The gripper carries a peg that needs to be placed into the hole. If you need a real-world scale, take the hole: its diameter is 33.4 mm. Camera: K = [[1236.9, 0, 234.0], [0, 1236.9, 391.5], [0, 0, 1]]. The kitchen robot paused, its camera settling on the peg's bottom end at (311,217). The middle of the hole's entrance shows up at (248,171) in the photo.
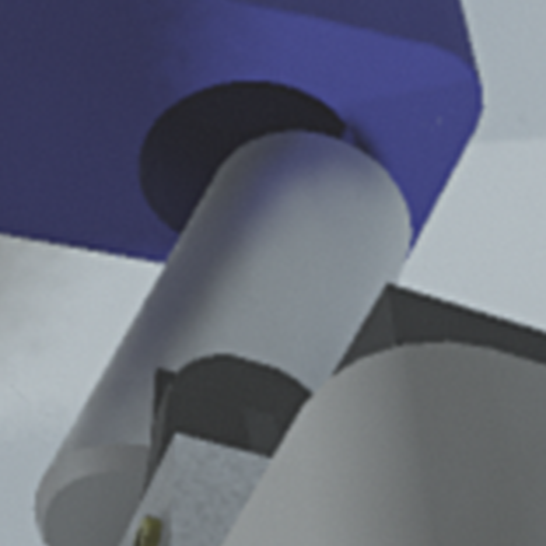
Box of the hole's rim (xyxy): [137, 80, 358, 251]
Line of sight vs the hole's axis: 40 deg
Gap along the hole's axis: 7.0 mm
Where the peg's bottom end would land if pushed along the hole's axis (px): (308,186)
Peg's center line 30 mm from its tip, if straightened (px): (324,369)
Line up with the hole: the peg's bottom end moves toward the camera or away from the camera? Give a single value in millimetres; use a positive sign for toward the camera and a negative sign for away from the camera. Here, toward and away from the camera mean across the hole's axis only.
3.7
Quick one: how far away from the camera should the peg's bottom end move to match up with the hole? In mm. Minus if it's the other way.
-3.7
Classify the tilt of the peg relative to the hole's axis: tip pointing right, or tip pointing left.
Right
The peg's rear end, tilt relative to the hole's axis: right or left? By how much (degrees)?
Left, 17 deg
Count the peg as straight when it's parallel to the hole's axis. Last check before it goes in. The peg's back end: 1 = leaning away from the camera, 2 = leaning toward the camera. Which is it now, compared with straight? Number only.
2
